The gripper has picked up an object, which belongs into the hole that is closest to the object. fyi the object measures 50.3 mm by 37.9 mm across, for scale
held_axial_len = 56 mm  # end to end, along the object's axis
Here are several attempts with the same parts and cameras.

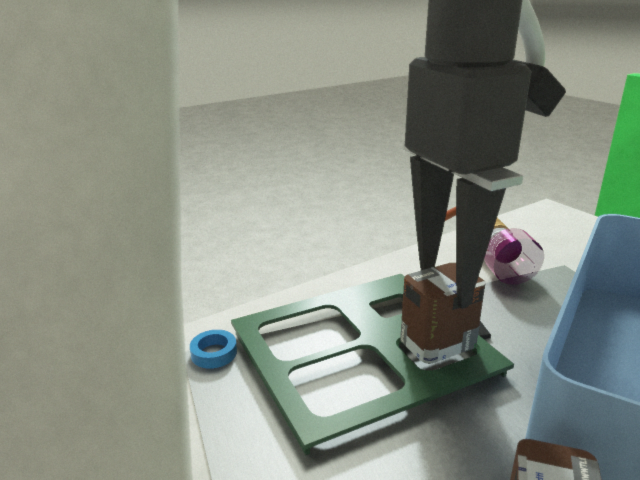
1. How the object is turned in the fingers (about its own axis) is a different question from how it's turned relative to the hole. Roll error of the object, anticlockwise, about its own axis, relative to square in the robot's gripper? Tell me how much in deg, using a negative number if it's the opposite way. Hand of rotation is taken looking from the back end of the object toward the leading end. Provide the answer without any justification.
0
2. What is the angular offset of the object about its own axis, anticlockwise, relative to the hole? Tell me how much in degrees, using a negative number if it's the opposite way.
0

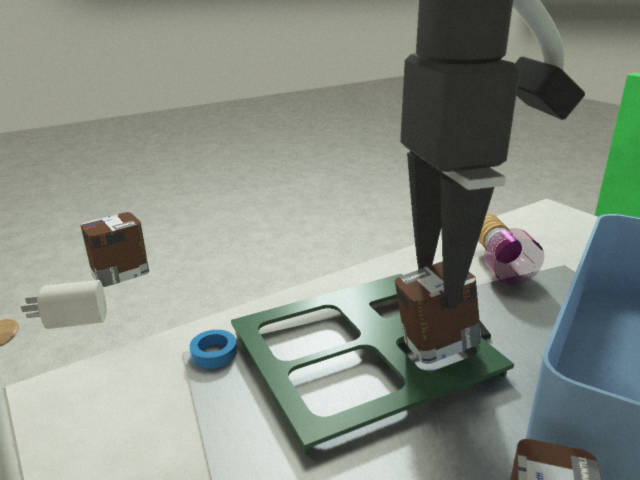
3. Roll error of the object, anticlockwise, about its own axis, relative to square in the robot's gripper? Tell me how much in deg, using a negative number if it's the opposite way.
+3
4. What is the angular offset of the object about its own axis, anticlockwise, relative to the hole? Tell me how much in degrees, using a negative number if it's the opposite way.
-8

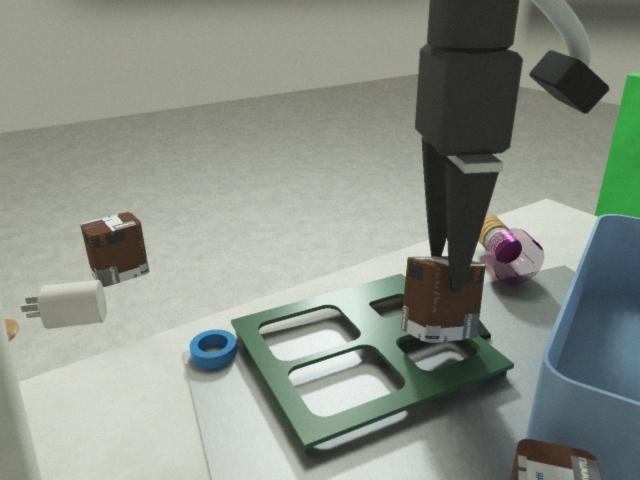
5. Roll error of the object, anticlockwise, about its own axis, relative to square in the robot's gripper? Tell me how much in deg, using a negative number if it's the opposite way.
+18
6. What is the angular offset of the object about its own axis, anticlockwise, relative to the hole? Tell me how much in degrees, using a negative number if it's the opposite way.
0

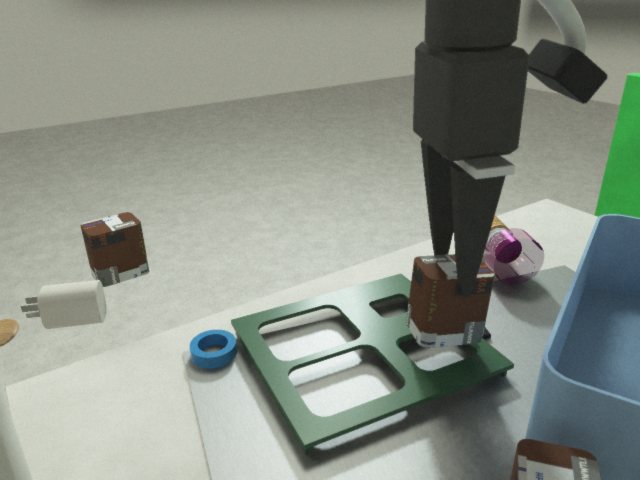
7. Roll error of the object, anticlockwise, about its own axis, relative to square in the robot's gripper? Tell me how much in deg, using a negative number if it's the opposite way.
0
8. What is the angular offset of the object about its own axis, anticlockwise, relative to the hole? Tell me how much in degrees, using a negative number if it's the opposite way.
-15

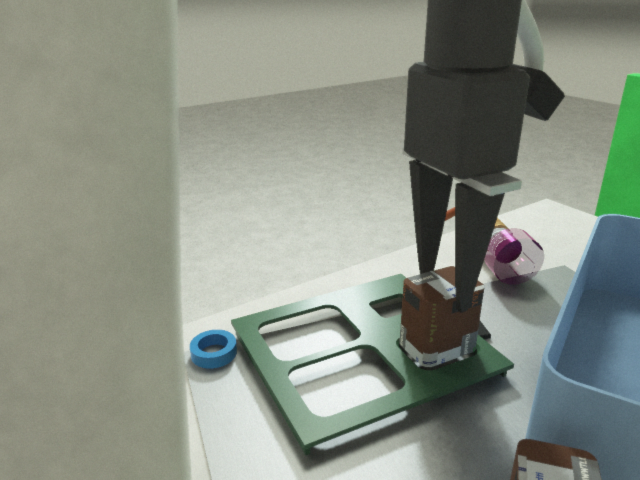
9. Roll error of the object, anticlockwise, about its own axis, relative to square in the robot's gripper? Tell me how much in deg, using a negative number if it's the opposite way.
0
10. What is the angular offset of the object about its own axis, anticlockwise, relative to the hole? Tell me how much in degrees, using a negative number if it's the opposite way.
0

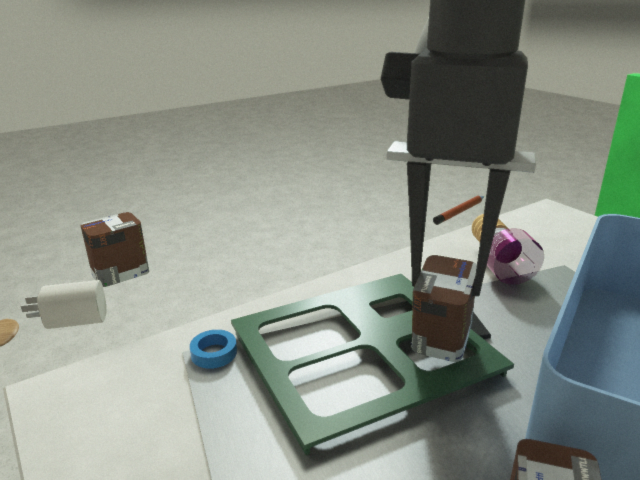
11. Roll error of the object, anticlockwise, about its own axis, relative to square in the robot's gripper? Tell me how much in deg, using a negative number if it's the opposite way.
-5
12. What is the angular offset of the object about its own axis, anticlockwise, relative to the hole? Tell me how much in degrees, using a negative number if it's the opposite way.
+40

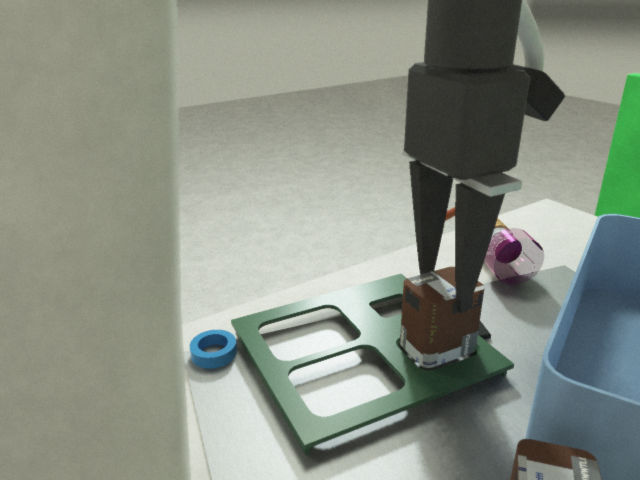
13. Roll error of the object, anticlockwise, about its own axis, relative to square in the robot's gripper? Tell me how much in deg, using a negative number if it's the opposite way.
0
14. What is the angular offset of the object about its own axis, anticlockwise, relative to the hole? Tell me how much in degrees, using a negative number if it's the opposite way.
0

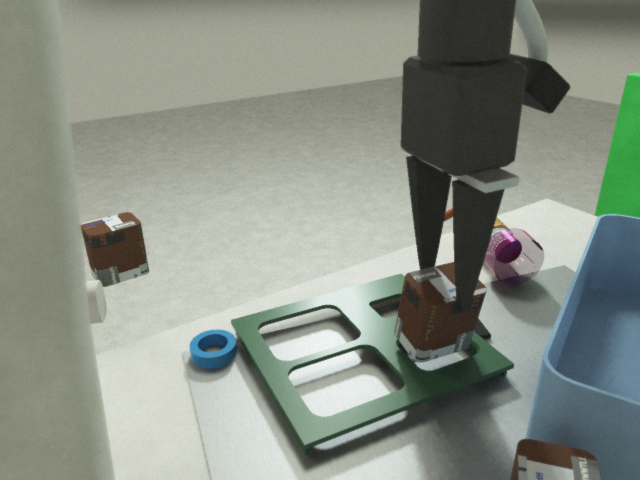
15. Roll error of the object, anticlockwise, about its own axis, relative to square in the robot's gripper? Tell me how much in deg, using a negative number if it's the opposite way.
0
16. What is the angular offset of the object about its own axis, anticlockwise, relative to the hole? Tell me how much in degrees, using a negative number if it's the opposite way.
-2
